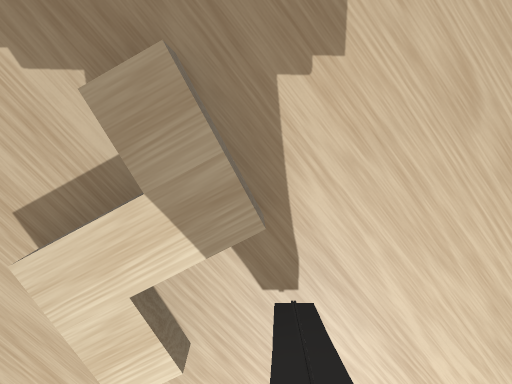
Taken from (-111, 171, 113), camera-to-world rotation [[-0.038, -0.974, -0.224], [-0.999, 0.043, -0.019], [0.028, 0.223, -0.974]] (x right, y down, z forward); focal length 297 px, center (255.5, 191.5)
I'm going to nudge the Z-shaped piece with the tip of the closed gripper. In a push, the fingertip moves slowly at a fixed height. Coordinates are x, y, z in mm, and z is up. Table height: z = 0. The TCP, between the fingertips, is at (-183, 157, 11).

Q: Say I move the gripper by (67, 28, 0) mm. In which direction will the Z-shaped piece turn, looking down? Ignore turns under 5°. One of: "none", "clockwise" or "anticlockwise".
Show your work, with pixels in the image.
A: The push goes from (292, 313) to (208, 142).
In the image, it goes mostly up.
The center of mass is at (144, 239). Projected to the push's height, it's at (141, 242).
The push's line passes right of the center of mass.
Pushing up, right of the center of mass, turns it counterclockwise.
Answer: anticlockwise

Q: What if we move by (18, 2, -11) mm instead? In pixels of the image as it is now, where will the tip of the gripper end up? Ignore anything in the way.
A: (283, 258)

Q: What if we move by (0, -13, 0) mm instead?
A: (326, 311)
